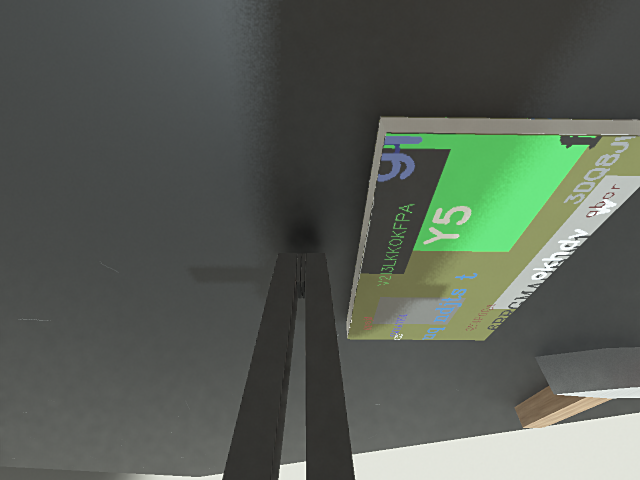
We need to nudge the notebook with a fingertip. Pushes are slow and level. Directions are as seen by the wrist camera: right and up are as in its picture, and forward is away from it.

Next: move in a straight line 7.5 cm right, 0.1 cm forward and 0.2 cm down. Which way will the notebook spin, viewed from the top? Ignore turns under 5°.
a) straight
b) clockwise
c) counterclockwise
a
